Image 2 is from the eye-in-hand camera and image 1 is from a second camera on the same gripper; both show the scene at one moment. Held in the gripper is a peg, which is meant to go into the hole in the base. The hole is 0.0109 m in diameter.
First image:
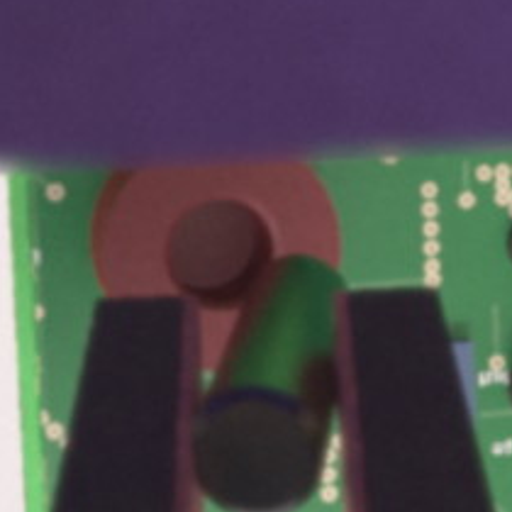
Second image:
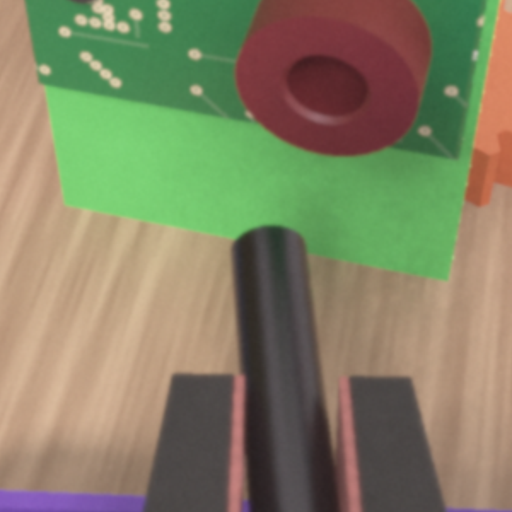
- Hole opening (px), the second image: (325, 90)
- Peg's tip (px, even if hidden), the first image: (299, 302)

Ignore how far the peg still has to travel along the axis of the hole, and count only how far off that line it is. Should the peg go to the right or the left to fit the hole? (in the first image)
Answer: It should go to the left.

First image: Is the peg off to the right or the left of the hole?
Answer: It's off to the right.
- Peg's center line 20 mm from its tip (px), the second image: (281, 383)

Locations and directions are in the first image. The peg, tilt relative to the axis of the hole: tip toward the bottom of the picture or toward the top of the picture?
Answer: Up

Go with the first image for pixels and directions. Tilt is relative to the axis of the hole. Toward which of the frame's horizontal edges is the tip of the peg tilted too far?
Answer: Toward the top edge
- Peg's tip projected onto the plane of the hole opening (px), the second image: (319, 89)
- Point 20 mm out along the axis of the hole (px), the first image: (269, 287)

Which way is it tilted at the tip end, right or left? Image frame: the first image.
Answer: right
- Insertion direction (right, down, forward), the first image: [-0.18, -0.06, 0.98]
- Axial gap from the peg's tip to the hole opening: 27.8 mm
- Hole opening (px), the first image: (224, 251)
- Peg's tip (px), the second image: (268, 245)
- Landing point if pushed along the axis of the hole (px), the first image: (232, 251)
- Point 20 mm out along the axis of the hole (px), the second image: (290, 199)
